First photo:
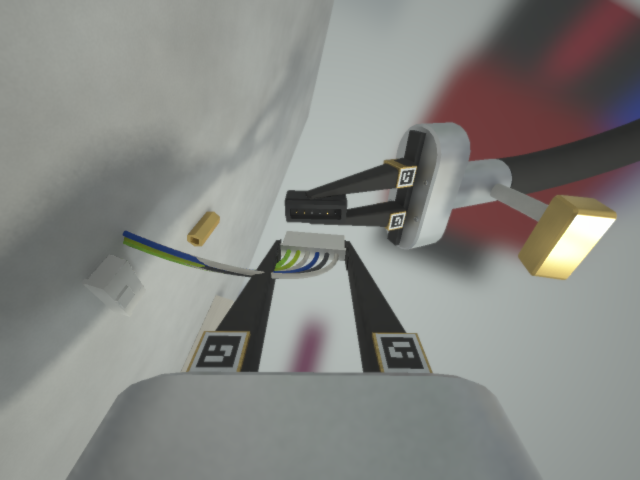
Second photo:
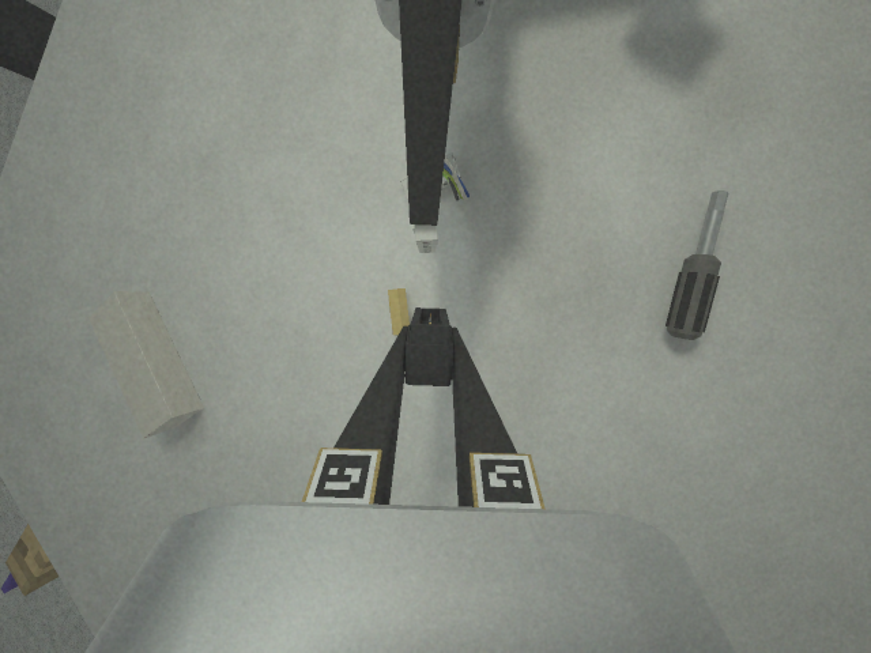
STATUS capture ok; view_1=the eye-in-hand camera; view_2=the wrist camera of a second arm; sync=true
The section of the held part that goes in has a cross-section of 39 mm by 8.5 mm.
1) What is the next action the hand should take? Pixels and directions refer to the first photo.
Swing the held part's rear end 6° to the right and 5° nearer to the camera, pivoting on its leading end. Shift the held part 2.4 mm nearer to the camera. Then push it straight in.
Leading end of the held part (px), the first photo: [315, 237]
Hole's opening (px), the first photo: [316, 214]
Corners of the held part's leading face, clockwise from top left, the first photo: [286, 230], [344, 235], [343, 244], [287, 240]
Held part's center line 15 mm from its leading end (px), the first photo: [312, 252]
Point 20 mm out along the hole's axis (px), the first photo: [316, 227]
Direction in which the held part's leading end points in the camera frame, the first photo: [0.10, -0.62, 0.78]
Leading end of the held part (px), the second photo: [427, 247]
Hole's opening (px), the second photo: [430, 315]
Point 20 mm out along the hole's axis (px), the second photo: [432, 271]
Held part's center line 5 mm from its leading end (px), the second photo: [426, 235]
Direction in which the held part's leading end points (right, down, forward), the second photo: [0.06, 0.99, 0.09]
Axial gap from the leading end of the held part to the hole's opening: 30.0 mm
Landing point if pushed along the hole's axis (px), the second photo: [425, 315]
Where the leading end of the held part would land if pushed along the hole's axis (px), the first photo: [315, 216]
